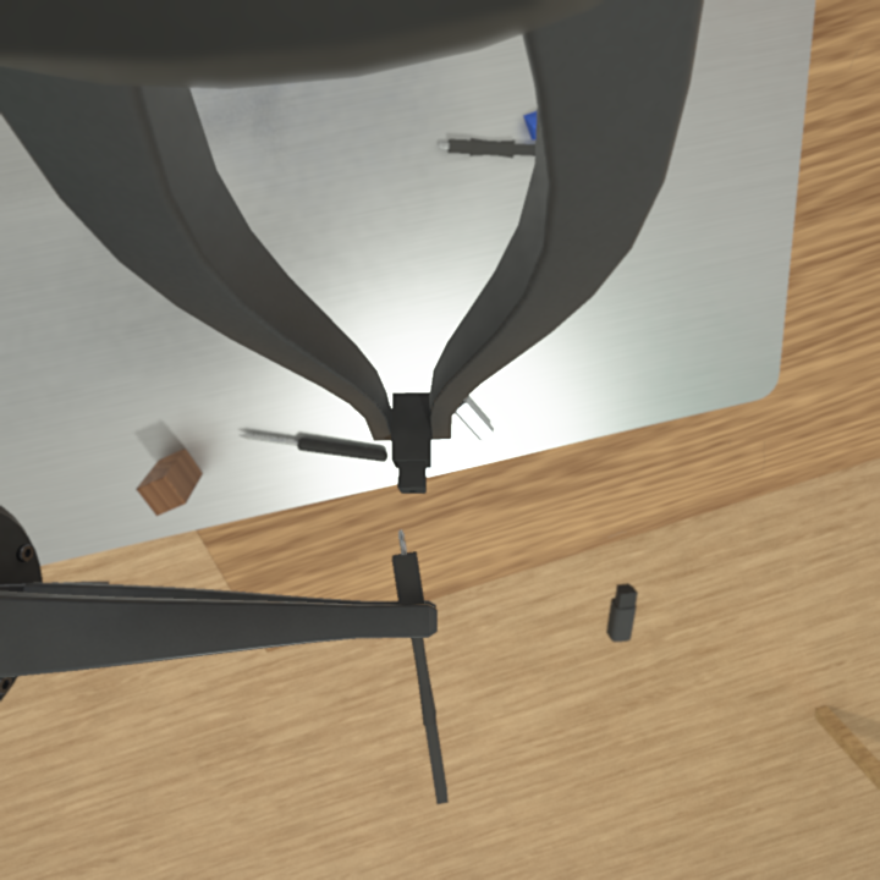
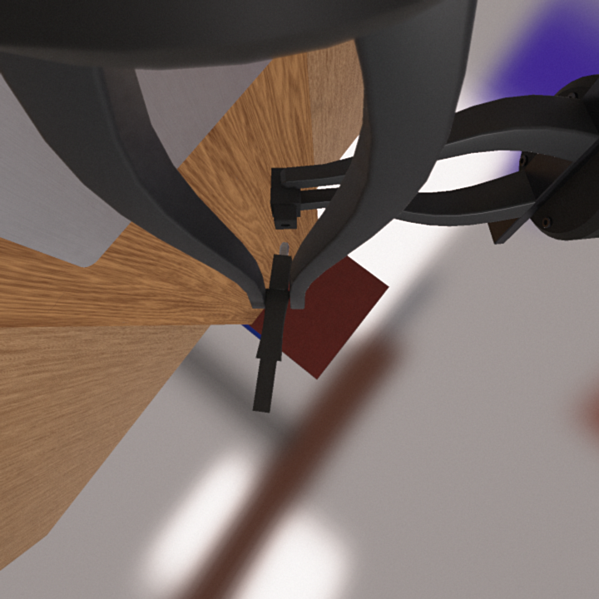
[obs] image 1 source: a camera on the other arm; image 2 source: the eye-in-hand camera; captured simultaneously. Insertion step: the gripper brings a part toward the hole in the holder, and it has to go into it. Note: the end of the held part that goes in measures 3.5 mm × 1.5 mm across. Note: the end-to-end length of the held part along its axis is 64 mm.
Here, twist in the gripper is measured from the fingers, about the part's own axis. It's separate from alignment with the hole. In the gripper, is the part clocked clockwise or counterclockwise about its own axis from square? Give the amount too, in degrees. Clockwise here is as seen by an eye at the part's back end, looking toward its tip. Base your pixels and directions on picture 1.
counterclockwise, 1°

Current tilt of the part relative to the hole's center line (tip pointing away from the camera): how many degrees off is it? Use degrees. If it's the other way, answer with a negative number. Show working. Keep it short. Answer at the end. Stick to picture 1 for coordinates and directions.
If it were straight, the part would be seen about 86° from end-on
It's seen about 93° from end-on
Its back end leans 93 - 86 = 7° away from the camera, so its tip points toward the camera
So: -7
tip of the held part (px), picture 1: [400, 529]
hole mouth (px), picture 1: [412, 491]
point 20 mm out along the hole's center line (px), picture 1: [412, 571]
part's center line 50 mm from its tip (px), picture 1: [432, 736]
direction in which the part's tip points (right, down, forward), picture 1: [-0.16, -0.98, 0.11]
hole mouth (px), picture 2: [285, 225]
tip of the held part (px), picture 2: [285, 242]
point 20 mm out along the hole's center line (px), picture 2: [284, 269]
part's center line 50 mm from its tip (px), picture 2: [266, 372]
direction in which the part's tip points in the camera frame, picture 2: [0.13, -0.97, 0.20]
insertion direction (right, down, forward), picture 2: [0.00, -0.94, 0.35]
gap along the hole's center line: 9.8 mm
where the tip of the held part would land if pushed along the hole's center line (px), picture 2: [285, 221]
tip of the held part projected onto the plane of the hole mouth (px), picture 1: [400, 491]

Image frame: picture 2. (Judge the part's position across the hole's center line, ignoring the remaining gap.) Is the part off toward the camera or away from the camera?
toward the camera

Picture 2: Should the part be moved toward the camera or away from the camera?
away from the camera
